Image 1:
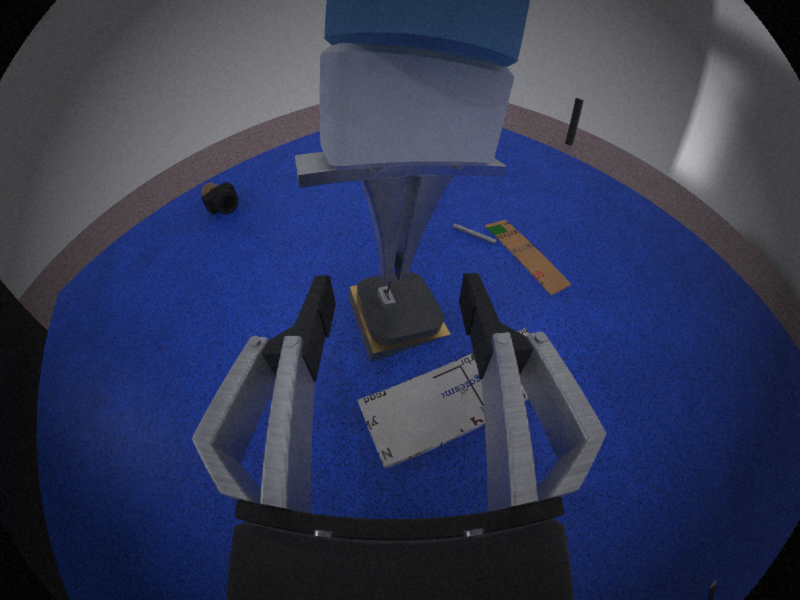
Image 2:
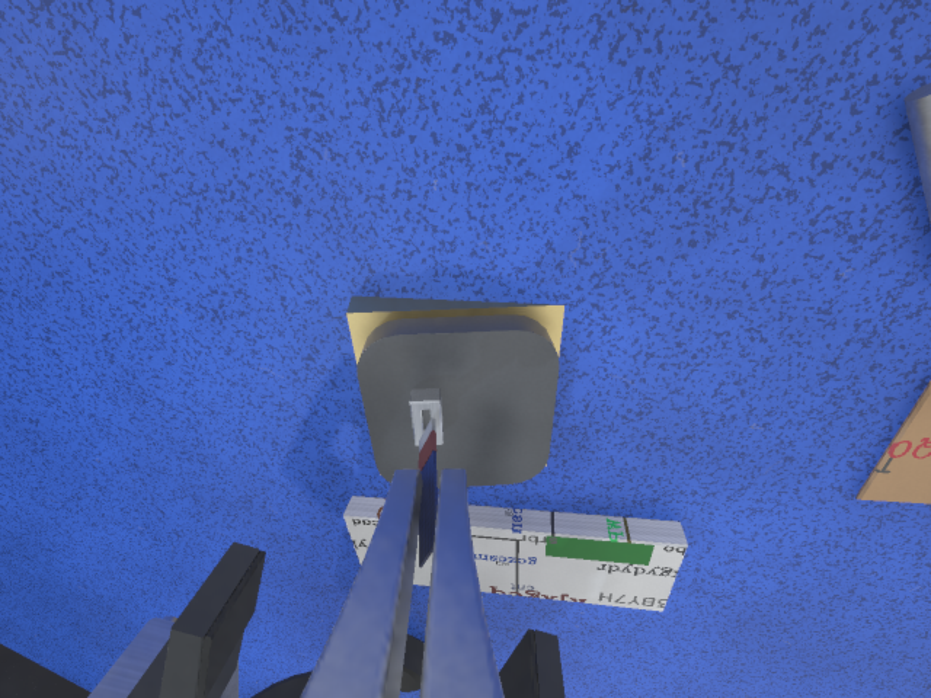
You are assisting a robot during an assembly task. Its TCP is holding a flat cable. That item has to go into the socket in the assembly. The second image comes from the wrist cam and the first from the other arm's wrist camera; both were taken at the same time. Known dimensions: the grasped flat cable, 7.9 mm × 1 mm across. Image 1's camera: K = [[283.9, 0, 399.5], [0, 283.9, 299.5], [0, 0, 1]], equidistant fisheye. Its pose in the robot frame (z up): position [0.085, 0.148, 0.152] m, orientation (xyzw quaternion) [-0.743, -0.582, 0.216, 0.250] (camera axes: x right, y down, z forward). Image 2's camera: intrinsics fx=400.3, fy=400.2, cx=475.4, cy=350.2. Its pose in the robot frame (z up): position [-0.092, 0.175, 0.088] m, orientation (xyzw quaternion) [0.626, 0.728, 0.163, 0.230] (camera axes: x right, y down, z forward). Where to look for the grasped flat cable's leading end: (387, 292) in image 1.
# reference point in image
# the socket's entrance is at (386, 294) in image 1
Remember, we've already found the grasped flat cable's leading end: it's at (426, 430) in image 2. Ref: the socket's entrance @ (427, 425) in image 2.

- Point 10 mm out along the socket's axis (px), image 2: (424, 456)
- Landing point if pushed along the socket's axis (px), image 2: (427, 425)
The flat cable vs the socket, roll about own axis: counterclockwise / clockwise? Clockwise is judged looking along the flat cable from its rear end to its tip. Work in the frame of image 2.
Clockwise
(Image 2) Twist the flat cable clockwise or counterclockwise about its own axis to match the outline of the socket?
Counterclockwise
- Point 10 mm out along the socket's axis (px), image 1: (388, 282)
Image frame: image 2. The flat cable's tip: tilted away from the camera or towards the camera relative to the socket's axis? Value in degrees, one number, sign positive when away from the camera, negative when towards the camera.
0
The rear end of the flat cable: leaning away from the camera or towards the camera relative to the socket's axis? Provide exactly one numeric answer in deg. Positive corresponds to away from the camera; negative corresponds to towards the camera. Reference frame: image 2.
0
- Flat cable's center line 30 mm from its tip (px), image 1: (396, 254)
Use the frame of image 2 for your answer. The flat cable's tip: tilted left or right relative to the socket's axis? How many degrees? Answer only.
Left, 3°
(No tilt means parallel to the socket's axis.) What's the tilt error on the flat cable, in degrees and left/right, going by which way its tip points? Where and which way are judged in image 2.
3° left
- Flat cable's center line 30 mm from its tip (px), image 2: (429, 553)
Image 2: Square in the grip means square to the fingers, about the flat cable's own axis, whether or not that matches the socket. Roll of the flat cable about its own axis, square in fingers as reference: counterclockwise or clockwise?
Clockwise
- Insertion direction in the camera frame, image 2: [-0.06, -0.53, 0.85]
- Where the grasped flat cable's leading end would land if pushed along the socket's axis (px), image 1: (387, 294)
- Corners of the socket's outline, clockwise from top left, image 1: (383, 289), (385, 289), (390, 299), (387, 299)
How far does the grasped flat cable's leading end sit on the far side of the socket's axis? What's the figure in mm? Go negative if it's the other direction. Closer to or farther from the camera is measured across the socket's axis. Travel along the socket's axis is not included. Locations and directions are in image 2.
0.3
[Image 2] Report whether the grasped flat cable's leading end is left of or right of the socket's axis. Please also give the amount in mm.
Right, 0.1 mm
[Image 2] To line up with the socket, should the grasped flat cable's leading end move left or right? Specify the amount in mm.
Left, 0.1 mm
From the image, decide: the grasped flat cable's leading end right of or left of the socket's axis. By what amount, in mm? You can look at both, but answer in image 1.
Right, 0.1 mm
